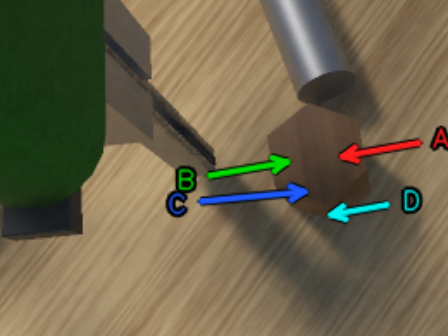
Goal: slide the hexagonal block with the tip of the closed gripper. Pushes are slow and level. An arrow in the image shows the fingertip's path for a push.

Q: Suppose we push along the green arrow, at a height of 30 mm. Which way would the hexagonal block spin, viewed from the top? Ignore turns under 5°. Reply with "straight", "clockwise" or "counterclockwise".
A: straight
